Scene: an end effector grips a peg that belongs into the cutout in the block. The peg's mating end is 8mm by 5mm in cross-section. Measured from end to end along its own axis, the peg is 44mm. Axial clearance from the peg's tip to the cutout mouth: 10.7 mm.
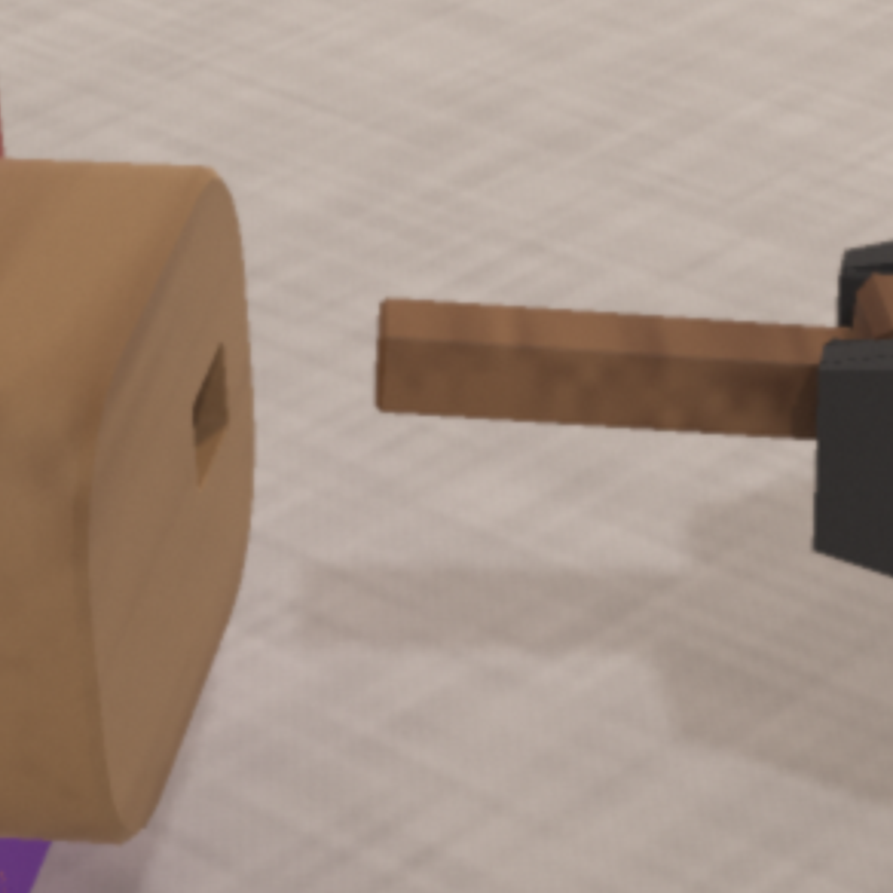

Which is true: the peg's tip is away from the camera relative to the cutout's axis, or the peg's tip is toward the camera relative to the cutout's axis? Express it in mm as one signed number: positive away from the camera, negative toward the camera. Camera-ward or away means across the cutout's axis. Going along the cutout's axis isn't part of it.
-2
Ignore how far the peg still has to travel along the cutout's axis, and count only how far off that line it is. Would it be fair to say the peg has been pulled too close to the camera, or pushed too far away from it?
pulled
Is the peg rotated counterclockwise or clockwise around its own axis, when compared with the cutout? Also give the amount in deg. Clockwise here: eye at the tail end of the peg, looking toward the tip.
clockwise, 10°
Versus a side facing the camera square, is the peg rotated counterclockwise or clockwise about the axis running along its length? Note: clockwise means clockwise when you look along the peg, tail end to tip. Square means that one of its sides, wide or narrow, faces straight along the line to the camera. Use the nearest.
counterclockwise
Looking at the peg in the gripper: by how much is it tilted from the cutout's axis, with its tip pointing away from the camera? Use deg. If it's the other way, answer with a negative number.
-11
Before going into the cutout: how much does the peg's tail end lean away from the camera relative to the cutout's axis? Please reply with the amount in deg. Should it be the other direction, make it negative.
11
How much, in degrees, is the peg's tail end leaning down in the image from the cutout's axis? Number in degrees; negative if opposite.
1
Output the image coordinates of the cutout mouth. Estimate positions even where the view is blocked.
[211, 416]
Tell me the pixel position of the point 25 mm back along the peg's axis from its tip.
[777, 380]
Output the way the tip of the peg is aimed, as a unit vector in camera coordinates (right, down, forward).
[-1.00, -0.06, -0.05]
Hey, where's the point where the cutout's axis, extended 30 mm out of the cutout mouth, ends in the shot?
[686, 439]
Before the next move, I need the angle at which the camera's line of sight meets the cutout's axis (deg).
78°
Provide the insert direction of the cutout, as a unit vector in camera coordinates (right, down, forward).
[-0.99, -0.06, 0.14]
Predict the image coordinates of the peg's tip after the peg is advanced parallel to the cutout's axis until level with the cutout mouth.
[207, 346]
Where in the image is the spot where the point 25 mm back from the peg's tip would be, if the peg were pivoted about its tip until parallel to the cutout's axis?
[780, 372]
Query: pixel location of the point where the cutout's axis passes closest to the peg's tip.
[378, 424]
